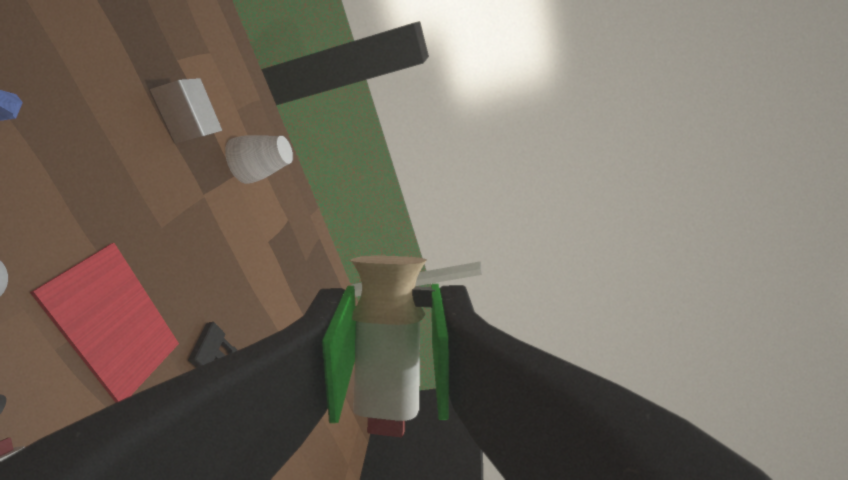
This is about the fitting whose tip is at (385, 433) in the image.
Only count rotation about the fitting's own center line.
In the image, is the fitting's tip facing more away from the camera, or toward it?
away
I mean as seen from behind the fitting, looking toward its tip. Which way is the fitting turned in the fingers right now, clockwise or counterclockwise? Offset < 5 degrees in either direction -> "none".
clockwise
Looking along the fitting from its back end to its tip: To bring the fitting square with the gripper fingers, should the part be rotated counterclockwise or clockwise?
counterclockwise
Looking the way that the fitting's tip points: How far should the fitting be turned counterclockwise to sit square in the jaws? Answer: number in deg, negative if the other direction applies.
11
